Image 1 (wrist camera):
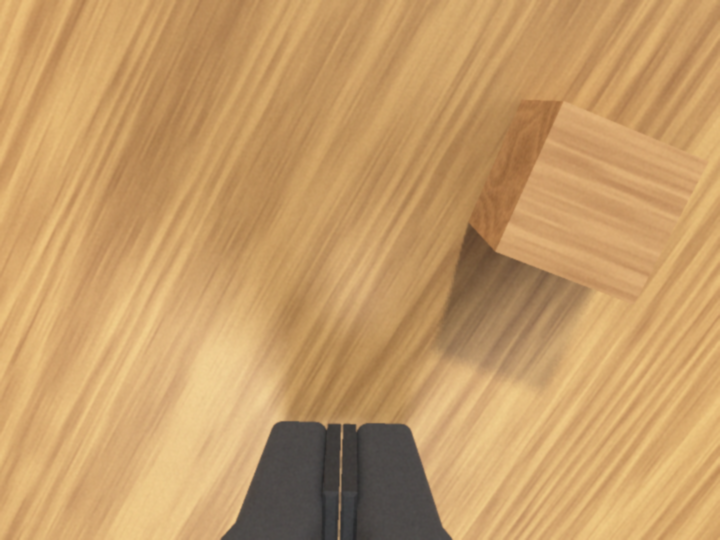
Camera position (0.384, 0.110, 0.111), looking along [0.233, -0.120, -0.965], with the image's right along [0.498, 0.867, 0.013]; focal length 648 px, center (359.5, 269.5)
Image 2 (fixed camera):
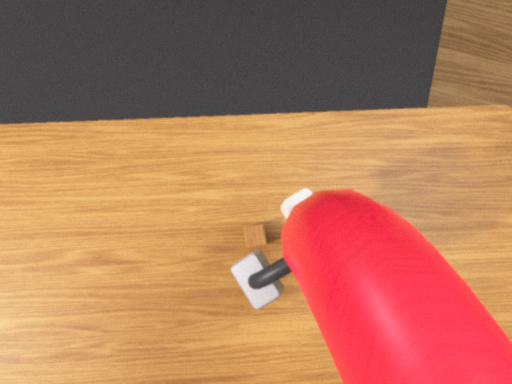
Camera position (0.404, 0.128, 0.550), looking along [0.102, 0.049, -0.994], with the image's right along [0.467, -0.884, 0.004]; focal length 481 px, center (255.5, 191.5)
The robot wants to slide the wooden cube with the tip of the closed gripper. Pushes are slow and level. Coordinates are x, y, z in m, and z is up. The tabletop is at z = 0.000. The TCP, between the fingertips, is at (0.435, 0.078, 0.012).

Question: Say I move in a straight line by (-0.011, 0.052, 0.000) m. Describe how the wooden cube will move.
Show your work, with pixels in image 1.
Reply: The push goes from (341, 454) to (587, 253).
In image 1, it goes mostly right.
The center of mass is at (574, 195).
The push's line passes below the center of mass.
Pushing right, below the center of mass, turns it counterclockwise.
Answer: It slides, and turns counterclockwise by about 20° (seen from above).

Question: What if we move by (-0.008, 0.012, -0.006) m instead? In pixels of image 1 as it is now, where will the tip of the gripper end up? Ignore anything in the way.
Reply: (377, 370)

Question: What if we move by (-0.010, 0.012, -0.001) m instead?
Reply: (371, 374)
